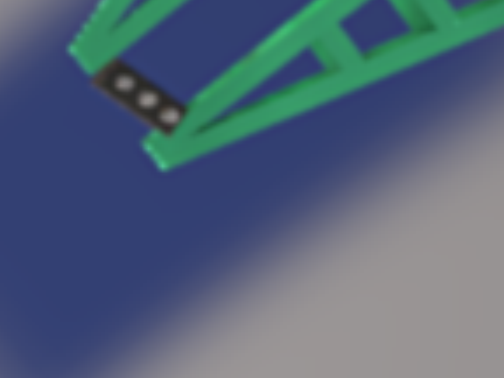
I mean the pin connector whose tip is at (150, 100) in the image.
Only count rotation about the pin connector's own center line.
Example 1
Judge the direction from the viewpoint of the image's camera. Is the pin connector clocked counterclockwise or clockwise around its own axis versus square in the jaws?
Counterclockwise
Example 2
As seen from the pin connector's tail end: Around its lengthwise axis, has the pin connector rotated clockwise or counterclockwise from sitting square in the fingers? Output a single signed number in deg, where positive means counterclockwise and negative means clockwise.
-16
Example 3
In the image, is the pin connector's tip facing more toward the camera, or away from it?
Toward
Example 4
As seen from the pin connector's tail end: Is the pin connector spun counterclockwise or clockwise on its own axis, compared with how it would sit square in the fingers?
Clockwise
